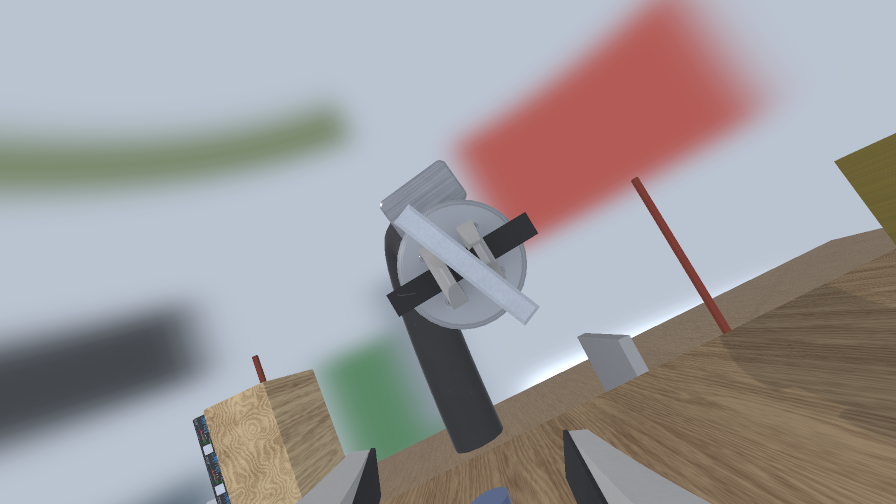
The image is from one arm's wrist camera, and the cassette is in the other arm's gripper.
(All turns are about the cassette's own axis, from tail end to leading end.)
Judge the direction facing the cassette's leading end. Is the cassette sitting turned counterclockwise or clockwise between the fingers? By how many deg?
Counterclockwise, 21°

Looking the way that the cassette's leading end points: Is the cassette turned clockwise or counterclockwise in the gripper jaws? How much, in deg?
Clockwise, 21°

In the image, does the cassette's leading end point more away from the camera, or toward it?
Toward

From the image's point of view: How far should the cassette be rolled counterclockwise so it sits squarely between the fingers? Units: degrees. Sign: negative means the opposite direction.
-21

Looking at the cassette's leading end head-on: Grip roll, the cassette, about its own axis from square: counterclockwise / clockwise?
Counterclockwise
